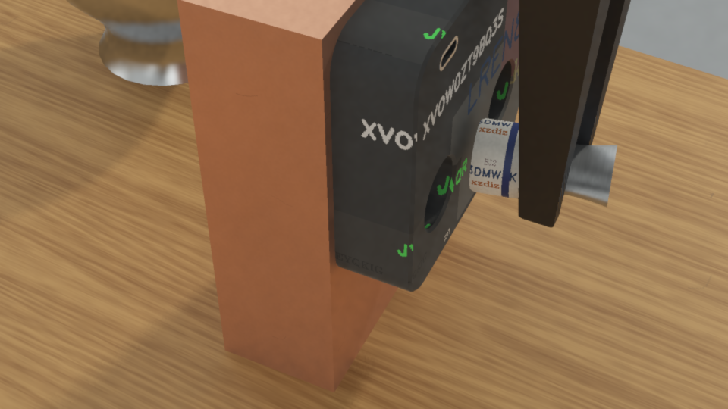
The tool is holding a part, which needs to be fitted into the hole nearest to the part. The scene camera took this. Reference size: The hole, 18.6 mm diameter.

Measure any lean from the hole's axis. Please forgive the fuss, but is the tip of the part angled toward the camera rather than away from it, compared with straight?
Yes
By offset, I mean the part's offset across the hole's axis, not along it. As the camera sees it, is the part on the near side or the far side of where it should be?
the far side
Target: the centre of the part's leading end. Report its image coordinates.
[476, 154]
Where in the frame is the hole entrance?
[440, 193]
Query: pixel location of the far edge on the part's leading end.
[480, 157]
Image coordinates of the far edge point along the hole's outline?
[449, 195]
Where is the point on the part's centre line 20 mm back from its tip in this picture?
[558, 167]
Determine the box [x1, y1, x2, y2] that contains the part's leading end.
[469, 119, 483, 189]
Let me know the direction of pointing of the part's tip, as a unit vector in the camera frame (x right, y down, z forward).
[-0.97, -0.16, 0.20]
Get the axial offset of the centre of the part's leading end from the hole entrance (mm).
4.4 mm
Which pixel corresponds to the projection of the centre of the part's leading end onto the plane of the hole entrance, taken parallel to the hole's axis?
[459, 149]
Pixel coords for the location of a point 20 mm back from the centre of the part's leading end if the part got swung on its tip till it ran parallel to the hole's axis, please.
[554, 178]
